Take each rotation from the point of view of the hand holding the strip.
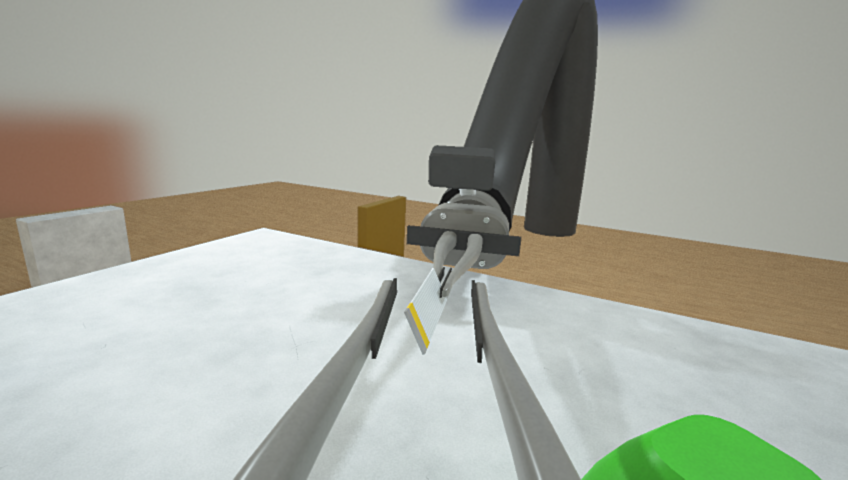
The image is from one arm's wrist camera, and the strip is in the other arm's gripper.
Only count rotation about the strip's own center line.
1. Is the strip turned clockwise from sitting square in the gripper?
Yes
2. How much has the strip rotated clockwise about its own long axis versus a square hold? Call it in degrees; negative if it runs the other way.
26.6
